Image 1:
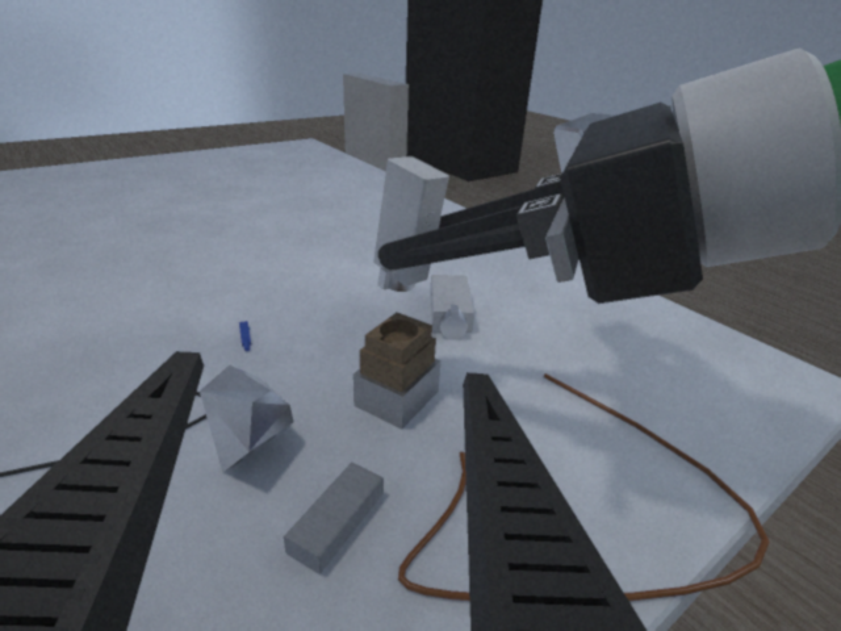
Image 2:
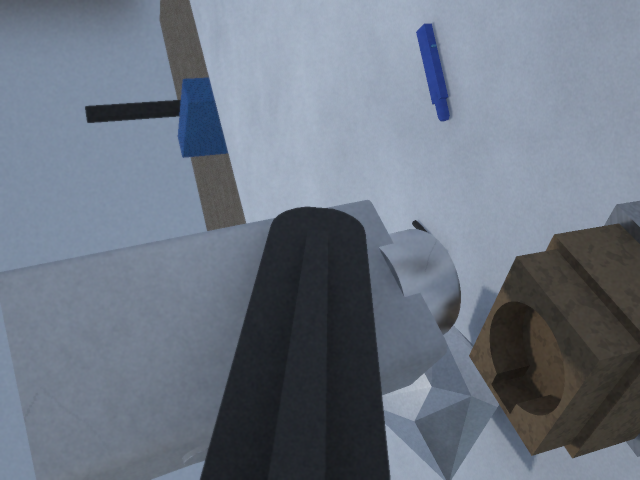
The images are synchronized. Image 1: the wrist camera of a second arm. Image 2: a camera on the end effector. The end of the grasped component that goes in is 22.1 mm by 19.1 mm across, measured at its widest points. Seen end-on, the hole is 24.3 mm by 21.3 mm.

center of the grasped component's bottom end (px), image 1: (398, 283)
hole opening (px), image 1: (399, 330)
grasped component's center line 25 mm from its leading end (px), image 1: (405, 242)
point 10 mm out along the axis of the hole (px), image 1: (399, 314)
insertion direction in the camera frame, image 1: [-0.04, 0.85, 0.52]
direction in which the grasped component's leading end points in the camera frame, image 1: [-0.17, 0.82, 0.54]
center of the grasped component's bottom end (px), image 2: (426, 281)
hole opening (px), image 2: (524, 357)
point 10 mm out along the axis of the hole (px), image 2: (478, 368)
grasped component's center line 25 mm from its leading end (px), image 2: (297, 317)
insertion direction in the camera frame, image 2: [0.93, -0.14, 0.33]
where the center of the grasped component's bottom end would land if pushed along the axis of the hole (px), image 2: (517, 264)
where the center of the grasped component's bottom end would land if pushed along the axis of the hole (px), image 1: (397, 313)

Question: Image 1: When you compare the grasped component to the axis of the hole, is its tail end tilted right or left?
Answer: right

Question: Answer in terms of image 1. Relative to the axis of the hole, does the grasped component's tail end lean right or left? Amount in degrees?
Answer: 7 degrees right

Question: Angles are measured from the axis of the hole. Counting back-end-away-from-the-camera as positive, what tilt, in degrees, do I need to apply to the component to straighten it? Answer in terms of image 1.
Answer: 2 degrees

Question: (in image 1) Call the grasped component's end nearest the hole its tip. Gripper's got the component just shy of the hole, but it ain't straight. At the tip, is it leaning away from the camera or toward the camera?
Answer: Away

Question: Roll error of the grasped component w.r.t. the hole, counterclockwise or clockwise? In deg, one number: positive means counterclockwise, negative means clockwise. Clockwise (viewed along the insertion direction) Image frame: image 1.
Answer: -16

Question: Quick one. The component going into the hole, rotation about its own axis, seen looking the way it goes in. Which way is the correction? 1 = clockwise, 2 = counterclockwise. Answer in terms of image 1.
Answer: 2

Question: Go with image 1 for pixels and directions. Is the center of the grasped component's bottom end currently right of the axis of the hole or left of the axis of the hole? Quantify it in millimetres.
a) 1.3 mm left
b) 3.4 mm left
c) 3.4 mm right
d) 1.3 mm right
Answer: a

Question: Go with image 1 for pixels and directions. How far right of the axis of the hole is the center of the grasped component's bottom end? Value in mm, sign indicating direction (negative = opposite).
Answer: -1.3

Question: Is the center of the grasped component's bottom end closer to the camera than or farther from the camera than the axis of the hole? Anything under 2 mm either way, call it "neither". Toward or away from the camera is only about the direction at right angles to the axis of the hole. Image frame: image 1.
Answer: farther

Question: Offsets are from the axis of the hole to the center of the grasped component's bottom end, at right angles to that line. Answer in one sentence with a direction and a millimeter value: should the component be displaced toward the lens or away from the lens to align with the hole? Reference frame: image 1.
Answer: It should be displaced 17.6 mm toward the lens.
